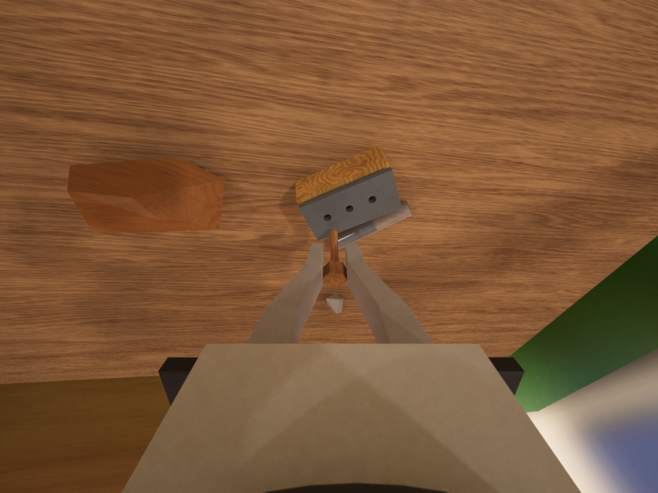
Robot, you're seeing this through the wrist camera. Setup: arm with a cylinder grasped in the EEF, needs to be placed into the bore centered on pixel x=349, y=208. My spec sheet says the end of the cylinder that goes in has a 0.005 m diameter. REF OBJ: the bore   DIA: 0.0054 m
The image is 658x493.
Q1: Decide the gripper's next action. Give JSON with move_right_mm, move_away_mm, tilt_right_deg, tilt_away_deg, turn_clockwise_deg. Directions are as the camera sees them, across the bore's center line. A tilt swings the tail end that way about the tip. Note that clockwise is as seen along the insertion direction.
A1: {"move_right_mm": 14.4, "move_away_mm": -12.7, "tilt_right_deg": 7, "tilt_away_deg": 2, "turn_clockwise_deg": 0}

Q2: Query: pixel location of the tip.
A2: (333, 232)

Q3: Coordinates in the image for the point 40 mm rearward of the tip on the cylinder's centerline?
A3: (334, 276)

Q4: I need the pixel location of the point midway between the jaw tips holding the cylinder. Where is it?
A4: (334, 253)

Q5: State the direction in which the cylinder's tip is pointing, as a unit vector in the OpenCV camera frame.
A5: [0.00, -0.66, 0.75]

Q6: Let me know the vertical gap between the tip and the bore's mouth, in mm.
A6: 5.0 mm

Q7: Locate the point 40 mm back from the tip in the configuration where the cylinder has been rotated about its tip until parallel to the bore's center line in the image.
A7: (343, 276)

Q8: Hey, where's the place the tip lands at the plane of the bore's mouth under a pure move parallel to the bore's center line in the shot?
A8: (333, 228)
